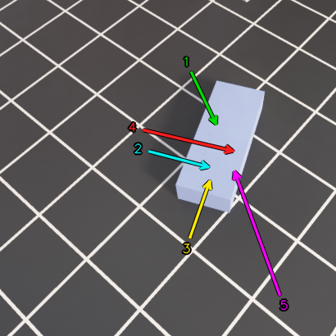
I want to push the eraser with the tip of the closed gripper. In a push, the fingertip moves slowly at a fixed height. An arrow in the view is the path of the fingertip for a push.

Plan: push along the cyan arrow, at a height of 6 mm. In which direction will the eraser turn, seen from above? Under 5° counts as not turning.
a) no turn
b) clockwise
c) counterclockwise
c
